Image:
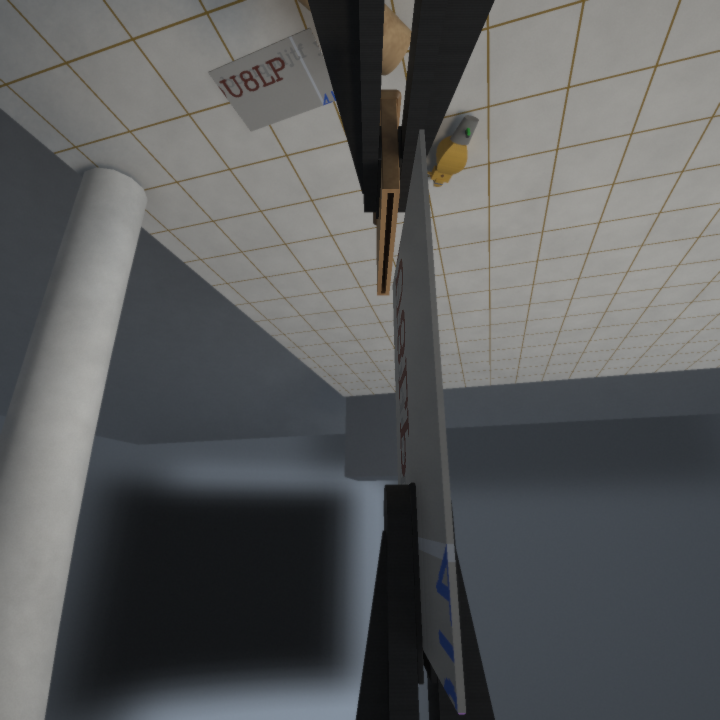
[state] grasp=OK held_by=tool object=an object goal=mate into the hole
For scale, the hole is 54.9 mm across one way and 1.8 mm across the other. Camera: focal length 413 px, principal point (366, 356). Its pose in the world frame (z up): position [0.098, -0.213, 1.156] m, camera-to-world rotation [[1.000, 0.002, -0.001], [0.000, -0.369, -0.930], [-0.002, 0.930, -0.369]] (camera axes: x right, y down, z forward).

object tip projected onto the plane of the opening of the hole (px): (402, 169)
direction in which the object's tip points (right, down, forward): [0.00, -0.93, 0.37]

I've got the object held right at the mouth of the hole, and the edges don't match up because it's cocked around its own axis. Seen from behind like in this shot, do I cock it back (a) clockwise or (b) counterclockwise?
b

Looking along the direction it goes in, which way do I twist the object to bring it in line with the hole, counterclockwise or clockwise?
Twist it 2° counterclockwise.
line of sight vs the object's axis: 51 degrees

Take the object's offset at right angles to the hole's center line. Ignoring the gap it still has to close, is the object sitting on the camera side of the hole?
Yes

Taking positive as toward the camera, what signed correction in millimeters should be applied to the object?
-35.3 mm
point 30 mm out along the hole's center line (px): (388, 332)
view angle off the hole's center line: 54 degrees
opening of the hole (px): (386, 252)
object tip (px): (404, 226)

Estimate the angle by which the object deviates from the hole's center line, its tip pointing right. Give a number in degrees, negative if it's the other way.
0

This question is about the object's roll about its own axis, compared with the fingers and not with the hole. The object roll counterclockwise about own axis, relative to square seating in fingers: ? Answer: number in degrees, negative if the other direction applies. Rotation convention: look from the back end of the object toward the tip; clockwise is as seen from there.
-1
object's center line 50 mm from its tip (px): (413, 430)

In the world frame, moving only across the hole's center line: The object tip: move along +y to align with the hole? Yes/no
no

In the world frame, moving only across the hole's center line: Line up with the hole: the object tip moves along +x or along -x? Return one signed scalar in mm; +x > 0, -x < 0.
-2.5

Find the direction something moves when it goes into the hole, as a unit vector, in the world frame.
[0.00, 0.00, -1.00]

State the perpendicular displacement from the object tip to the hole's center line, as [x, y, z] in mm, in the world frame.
[-2.5, -35.6, 0.0]

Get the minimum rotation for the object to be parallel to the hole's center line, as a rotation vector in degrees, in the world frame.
[0, 0, 0]
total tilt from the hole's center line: 0 degrees
